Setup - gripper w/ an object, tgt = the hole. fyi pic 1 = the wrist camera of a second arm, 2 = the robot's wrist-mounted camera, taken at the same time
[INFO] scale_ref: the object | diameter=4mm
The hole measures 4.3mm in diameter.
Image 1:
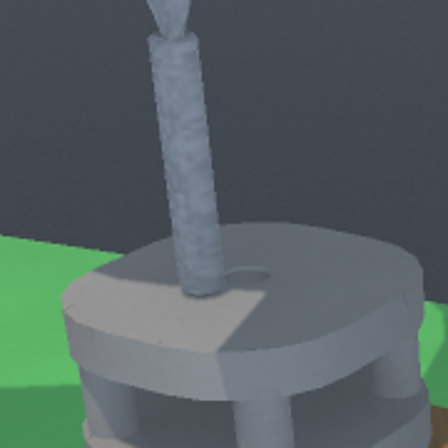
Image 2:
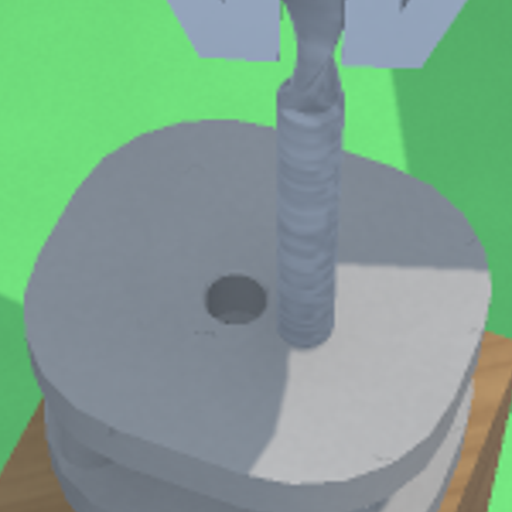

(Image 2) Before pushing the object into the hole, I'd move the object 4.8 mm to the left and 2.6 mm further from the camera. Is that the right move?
Yes. It's already straight, so go ahead.
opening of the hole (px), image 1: (246, 275)
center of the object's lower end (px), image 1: (203, 290)
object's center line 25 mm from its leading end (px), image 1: (169, 12)
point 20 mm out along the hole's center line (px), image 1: (222, 61)
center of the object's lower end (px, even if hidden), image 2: (305, 327)
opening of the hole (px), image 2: (236, 296)
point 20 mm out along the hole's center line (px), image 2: (231, 98)
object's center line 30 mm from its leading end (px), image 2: (313, 6)
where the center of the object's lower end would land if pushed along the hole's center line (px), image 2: (304, 328)
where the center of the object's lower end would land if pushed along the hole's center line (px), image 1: (203, 292)

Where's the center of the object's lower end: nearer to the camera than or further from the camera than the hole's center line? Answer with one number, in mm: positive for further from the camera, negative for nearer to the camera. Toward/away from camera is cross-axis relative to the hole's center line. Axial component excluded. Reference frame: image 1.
-3.7
